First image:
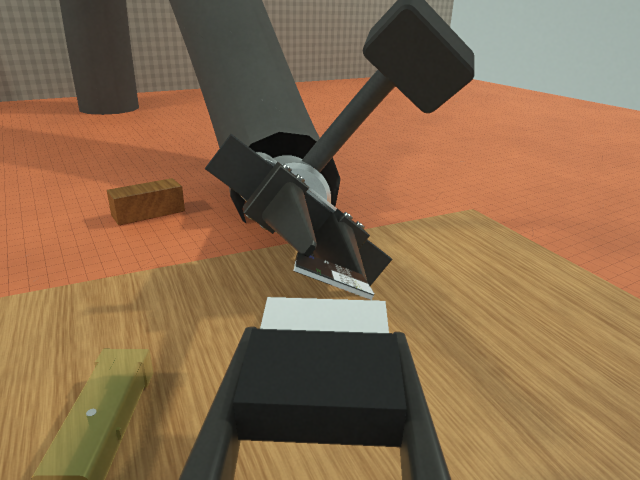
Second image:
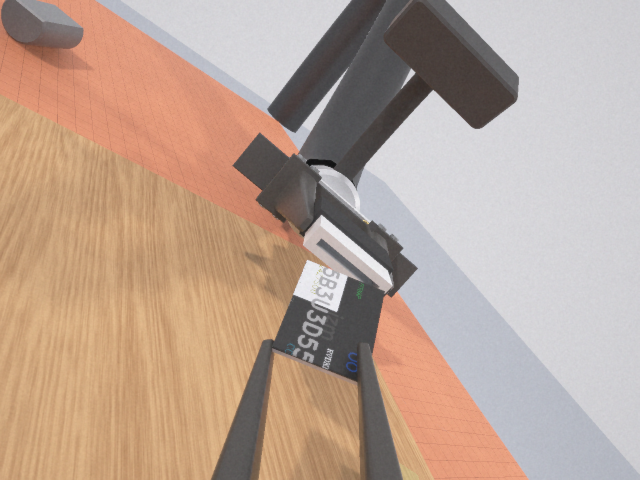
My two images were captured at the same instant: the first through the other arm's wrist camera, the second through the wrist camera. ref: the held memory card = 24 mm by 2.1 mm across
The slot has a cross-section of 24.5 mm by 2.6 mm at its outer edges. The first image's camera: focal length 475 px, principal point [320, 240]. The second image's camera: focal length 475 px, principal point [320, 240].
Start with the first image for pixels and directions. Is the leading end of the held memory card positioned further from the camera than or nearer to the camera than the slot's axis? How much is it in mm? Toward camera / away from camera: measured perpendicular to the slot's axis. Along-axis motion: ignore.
0.1 mm nearer
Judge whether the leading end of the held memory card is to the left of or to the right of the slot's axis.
right
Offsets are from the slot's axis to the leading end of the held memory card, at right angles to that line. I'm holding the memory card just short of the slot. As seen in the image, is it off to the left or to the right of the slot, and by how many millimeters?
To the right, 1.8 mm
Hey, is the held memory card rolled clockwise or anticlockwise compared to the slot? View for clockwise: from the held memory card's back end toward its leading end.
anticlockwise
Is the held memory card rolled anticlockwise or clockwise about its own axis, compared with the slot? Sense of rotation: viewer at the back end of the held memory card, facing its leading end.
anticlockwise
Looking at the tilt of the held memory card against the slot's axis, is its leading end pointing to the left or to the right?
right
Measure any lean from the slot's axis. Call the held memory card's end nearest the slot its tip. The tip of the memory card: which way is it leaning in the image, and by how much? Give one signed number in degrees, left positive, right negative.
-3°
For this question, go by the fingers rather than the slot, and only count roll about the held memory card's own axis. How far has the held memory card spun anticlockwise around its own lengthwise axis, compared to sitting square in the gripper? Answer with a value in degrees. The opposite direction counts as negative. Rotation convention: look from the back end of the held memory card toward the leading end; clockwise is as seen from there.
-17
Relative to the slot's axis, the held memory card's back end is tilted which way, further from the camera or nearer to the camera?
further
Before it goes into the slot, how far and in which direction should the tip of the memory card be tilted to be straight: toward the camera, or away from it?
25° away from the camera
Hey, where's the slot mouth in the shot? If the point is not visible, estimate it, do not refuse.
[326, 311]
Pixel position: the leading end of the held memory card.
[334, 282]
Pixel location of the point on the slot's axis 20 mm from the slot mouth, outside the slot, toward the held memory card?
[328, 268]
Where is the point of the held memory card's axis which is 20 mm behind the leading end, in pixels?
[330, 270]
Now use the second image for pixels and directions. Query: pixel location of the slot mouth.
[348, 265]
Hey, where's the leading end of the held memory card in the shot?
[345, 277]
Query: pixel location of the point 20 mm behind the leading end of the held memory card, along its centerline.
[329, 329]
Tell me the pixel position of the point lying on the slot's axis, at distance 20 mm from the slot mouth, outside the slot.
[350, 290]
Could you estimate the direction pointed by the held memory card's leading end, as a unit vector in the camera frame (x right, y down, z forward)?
[0.24, -0.61, 0.76]
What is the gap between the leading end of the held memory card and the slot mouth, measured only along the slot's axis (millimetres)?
13.1
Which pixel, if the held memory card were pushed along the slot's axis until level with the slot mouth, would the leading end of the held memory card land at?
[343, 262]
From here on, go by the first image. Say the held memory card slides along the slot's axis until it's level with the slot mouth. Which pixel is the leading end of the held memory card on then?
[333, 312]
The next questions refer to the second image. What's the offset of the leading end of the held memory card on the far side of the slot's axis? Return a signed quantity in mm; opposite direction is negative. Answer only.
-1.3
